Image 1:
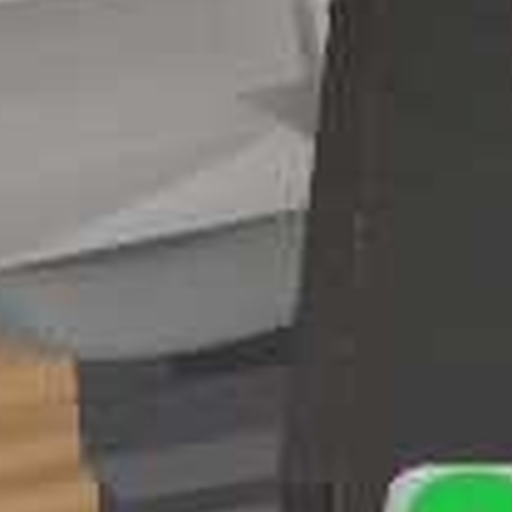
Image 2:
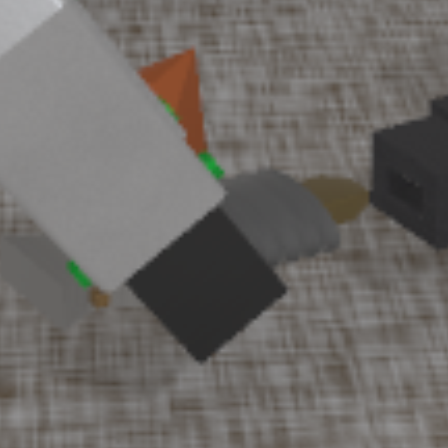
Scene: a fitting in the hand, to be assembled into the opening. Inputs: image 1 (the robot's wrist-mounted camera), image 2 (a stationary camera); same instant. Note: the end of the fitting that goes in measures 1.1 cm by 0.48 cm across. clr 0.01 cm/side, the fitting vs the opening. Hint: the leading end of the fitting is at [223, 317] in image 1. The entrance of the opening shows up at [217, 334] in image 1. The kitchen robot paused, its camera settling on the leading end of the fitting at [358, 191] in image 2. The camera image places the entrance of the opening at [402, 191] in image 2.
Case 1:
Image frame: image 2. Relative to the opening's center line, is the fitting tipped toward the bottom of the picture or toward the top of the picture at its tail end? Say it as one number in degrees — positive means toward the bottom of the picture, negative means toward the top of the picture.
-1
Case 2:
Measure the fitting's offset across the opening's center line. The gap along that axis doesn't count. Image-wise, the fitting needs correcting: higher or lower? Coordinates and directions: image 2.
Lower
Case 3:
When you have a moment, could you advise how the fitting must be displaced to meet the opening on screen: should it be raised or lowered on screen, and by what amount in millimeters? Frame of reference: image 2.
Lowered, 2.1 mm
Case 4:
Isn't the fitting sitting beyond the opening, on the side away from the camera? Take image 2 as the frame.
Yes
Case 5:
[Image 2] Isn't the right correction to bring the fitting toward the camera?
Yes
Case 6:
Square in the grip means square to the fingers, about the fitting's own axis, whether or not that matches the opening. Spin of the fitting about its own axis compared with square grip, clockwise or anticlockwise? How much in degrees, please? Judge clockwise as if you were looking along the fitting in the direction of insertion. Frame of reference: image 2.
anticlockwise, 11 deg
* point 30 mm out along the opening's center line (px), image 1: [125, 198]
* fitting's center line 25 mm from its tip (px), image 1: [151, 200]
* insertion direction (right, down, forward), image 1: [0.07, 0.45, 0.89]
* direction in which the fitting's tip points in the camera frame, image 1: [0.06, 0.44, 0.89]
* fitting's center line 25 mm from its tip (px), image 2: [234, 226]
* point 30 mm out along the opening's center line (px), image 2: [256, 234]
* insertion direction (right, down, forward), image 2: [0.79, -0.18, 0.58]
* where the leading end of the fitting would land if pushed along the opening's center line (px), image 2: [397, 180]
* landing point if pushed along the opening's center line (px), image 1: [244, 349]
